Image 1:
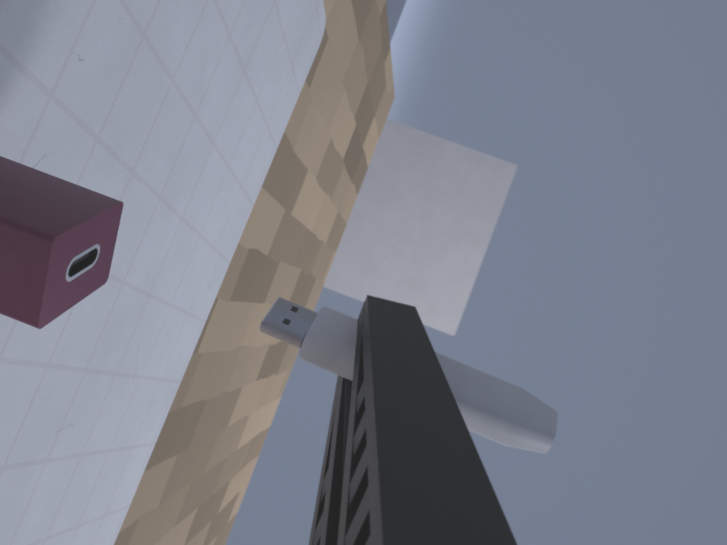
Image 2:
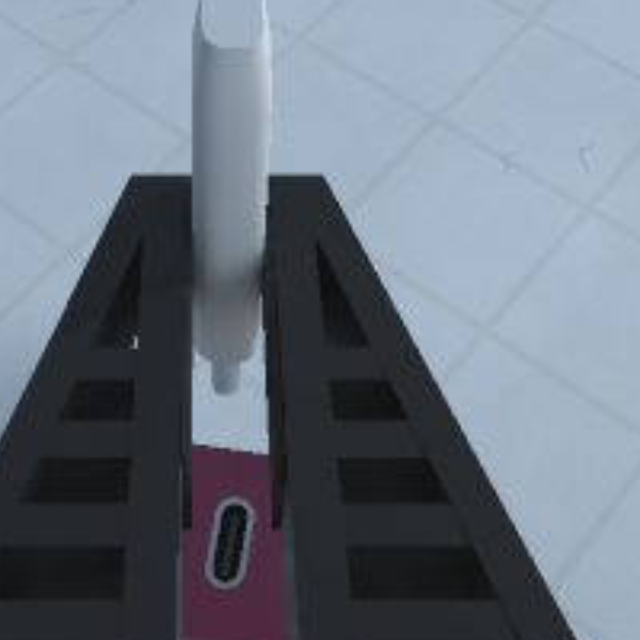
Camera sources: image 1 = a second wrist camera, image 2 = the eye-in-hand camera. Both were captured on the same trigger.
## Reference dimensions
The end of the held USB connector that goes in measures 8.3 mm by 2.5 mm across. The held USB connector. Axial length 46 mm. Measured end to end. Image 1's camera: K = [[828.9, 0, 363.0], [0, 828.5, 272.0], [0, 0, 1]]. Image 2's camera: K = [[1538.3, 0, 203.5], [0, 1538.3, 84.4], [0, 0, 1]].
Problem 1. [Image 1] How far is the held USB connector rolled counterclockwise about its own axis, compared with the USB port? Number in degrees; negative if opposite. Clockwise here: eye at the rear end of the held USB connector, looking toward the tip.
10
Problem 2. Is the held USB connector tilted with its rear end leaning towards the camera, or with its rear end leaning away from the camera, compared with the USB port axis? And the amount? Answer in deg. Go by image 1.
Away, 1°
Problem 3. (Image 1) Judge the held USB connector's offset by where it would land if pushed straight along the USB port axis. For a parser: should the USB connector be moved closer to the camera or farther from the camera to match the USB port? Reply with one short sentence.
It should be moved closer to the camera.
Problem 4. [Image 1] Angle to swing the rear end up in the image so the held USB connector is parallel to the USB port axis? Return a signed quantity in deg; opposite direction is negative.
2
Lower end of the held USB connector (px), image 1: (268,313)
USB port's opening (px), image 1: (83,262)
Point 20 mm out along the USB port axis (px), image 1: (204,309)
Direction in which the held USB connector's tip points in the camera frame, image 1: [-0.92, -0.38, 0.06]
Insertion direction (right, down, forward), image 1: [-0.93, -0.35, 0.08]
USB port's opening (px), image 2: (230,542)
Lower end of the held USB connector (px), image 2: (225,356)
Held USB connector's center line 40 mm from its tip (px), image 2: (231,67)
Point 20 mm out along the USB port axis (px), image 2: (225,450)
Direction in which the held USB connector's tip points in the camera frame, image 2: [0.00, 0.65, 0.76]
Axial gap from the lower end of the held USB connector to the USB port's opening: 28.5 mm
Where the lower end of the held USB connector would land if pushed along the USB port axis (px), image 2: (232,497)
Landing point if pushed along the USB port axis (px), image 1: (99,248)
